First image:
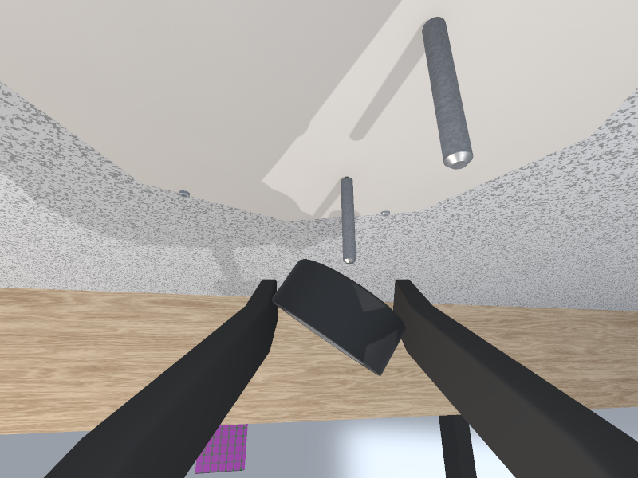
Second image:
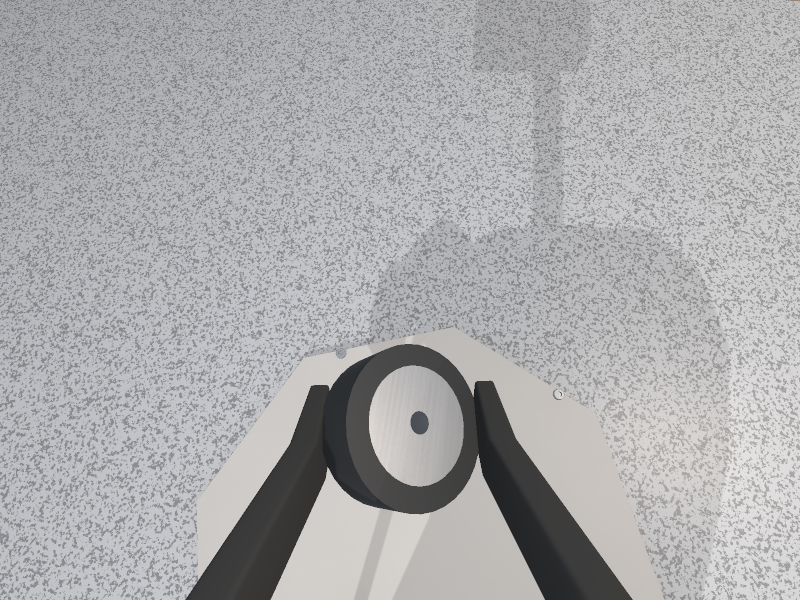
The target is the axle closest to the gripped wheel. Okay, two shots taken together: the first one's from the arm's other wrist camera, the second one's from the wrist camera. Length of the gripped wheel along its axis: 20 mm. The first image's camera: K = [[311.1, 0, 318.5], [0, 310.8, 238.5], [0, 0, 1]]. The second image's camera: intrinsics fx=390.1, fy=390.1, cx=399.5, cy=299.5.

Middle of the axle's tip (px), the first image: (349, 263)
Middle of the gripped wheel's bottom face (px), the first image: (350, 294)
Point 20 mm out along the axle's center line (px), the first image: (351, 311)
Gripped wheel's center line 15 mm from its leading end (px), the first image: (330, 326)
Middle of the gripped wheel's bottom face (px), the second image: (387, 427)
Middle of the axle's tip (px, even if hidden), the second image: (387, 424)
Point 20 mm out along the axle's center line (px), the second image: (384, 422)
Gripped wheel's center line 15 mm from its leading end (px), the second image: (411, 423)
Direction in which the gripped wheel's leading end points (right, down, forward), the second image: [-0.53, 0.32, 0.78]
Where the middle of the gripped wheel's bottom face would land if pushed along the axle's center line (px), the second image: (389, 428)
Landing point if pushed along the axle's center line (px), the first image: (349, 262)
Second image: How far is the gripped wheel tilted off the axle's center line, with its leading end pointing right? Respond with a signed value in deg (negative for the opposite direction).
-34
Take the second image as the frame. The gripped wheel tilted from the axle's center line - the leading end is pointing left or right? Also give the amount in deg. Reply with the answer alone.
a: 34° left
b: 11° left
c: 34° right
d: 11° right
a
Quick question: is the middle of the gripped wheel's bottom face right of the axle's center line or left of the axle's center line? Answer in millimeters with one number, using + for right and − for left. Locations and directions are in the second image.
0
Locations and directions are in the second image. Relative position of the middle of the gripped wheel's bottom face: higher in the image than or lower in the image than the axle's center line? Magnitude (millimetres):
Lower, 1 mm
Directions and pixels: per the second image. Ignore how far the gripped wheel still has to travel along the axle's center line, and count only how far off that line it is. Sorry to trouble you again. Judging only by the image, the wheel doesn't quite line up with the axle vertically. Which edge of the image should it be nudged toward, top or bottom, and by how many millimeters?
Top, 1 mm
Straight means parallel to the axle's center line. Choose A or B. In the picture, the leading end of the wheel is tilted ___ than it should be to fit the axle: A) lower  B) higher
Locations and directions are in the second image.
A
